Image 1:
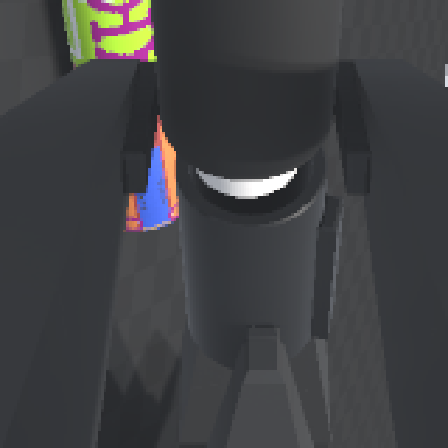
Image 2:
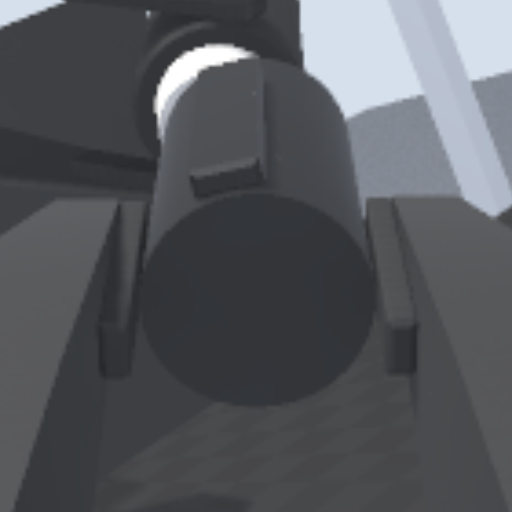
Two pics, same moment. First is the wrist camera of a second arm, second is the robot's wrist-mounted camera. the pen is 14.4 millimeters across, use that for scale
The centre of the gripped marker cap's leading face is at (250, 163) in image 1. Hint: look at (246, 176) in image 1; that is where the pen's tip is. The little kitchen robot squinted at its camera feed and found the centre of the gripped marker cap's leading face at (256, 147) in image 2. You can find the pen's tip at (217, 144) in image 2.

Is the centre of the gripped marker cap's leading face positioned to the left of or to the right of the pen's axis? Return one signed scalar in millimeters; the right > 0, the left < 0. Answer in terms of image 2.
4.0
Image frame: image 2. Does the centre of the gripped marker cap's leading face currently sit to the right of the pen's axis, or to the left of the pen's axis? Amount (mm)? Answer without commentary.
Right, 4.0 mm
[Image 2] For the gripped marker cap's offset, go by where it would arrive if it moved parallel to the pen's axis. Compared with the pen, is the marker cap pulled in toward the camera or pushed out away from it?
Pulled in
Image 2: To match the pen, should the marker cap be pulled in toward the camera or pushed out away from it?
Pushed out
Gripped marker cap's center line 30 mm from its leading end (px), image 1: (251, 286)
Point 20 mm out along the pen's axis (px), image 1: (246, 263)
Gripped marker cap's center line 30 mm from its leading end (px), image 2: (256, 265)
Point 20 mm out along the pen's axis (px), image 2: (213, 217)
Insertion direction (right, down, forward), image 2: [-0.01, -0.39, 0.92]
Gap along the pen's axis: 2.7 mm
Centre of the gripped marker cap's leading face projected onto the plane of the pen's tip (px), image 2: (256, 138)
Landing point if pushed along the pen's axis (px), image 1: (251, 150)
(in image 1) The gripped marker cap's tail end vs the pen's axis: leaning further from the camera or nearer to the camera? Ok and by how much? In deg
0 degrees
